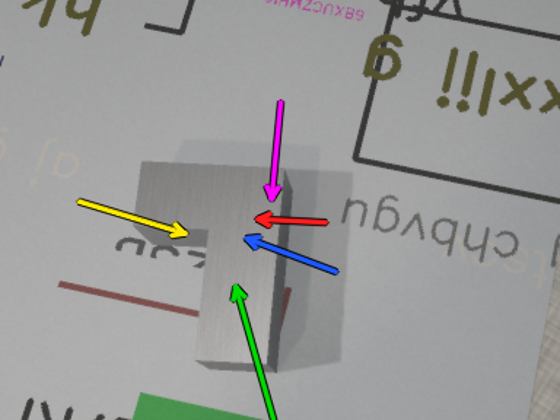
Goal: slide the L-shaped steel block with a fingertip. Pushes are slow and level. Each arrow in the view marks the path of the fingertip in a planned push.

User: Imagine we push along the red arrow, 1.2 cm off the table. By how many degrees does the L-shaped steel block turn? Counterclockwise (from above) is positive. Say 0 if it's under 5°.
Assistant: 12
